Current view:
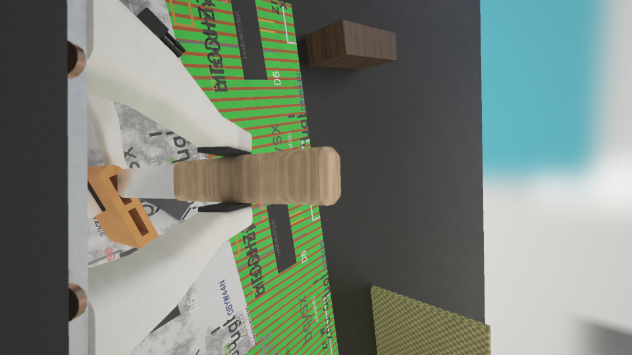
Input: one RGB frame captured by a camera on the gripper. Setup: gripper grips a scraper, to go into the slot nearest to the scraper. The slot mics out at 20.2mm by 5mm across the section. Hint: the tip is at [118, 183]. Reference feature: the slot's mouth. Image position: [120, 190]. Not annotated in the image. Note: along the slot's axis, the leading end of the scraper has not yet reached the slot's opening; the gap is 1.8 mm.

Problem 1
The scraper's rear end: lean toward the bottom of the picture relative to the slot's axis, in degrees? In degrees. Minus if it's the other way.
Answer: -1
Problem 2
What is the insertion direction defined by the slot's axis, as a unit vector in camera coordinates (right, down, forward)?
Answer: [-0.83, 0.01, 0.56]
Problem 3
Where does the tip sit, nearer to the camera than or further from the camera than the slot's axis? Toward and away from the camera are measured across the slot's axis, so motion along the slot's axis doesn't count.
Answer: nearer
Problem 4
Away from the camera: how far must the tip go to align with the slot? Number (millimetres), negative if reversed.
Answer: 2.3
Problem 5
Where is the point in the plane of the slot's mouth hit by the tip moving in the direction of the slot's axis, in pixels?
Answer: [117, 183]
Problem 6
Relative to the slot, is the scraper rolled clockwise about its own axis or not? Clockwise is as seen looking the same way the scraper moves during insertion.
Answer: yes
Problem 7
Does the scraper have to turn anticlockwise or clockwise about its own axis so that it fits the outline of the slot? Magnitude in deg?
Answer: anticlockwise, 26°
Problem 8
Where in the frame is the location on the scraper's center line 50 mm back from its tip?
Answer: [160, 182]
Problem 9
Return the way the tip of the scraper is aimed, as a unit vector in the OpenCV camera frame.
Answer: [-0.83, 0.03, 0.56]
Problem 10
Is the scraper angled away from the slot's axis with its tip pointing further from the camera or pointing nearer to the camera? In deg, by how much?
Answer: 0°
